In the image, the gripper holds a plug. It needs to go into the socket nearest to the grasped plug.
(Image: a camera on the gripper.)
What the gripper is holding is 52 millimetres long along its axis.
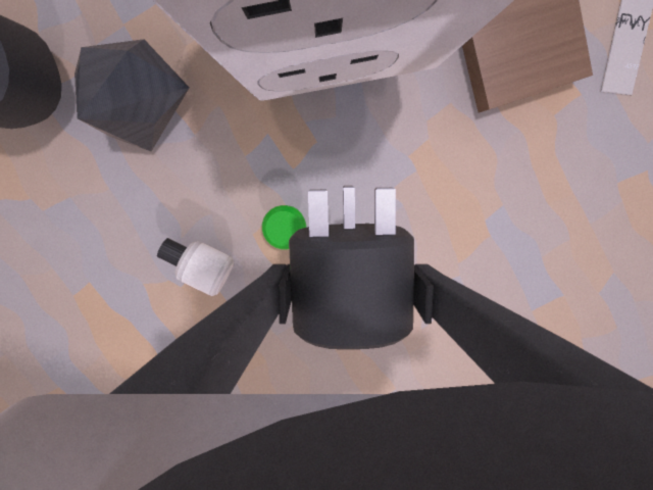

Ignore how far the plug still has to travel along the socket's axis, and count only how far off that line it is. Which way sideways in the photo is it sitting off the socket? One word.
right
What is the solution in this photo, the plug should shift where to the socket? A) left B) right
A
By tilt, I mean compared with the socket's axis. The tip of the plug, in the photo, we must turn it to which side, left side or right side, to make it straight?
left
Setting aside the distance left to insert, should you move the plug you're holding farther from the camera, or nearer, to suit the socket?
Nearer
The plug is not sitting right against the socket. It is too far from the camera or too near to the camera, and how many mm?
Too far from the camera, by 4.8 mm.
